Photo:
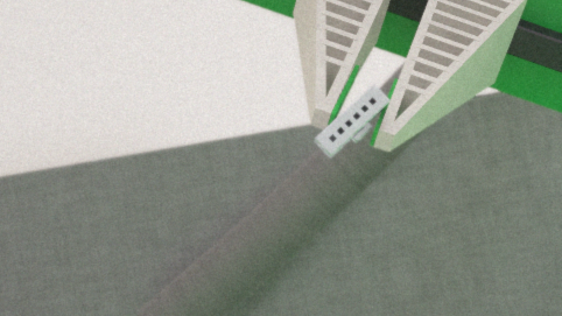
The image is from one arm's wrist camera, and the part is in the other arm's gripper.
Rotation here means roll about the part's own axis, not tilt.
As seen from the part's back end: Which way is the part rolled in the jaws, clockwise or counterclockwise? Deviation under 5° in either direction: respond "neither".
counterclockwise
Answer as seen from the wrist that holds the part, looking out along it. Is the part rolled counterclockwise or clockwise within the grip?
counterclockwise
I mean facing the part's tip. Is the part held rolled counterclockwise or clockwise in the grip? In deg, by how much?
clockwise, 28°
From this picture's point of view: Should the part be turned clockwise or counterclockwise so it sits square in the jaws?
counterclockwise
